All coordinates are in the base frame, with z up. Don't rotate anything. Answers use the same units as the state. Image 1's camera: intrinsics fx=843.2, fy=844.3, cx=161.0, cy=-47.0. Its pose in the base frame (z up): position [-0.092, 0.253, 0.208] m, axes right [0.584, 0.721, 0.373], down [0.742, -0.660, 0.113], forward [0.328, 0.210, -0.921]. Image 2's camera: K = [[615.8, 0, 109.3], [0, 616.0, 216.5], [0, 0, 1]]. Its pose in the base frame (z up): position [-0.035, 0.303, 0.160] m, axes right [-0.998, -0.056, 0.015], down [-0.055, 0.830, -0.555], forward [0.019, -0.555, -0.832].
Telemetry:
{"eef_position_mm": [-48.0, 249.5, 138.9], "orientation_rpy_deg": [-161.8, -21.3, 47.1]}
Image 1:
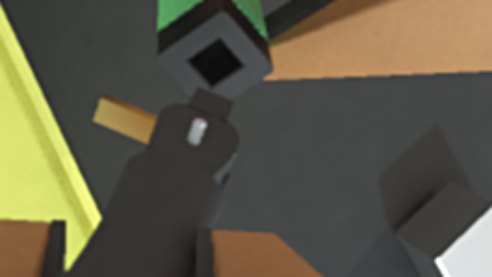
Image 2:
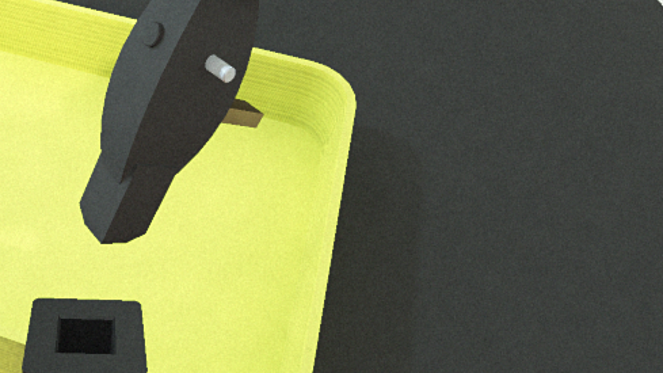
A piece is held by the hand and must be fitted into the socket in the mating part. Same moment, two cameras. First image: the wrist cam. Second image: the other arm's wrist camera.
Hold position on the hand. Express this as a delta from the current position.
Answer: [0.0, 0.0, 0.0]

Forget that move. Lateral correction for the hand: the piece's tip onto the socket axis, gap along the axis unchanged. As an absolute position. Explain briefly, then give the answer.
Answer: Now at [-48.0, 249.5, 138.9]
Move by [1.6, 0.3, 0.2]
x: -48.0 + 1.6 = -46.4
y: 249.5 + 0.3 = 249.8
z: 138.9 + 0.2 = 139.1
Final answer: [-46.4, 249.8, 139.1]
